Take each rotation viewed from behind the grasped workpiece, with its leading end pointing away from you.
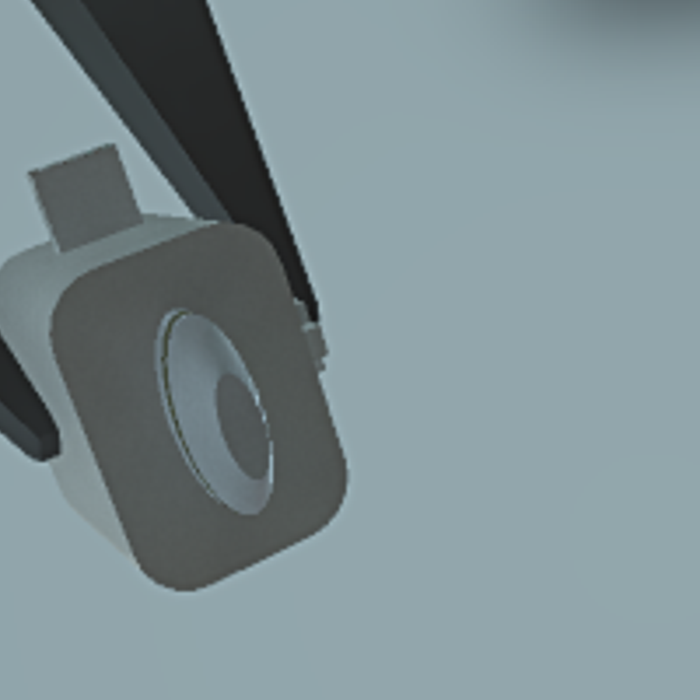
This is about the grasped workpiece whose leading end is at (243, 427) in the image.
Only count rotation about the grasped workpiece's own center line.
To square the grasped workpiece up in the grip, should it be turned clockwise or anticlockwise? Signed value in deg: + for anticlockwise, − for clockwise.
0
